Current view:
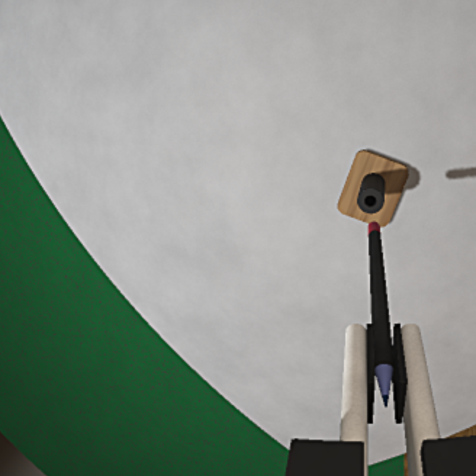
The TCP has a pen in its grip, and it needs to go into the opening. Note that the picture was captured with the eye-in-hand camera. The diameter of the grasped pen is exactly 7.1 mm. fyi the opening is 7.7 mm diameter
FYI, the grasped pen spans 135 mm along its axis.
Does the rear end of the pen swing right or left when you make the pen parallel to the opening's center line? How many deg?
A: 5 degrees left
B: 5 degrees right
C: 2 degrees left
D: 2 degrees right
A
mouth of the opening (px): (370, 201)
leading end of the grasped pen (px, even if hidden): (373, 226)
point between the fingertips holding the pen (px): (382, 344)

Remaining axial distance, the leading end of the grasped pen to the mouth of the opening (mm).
Can't tell exactly from this far: probably 31 to 60 mm. A closer look would settle it.
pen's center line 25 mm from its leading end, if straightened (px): (371, 244)
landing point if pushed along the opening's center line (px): (376, 202)
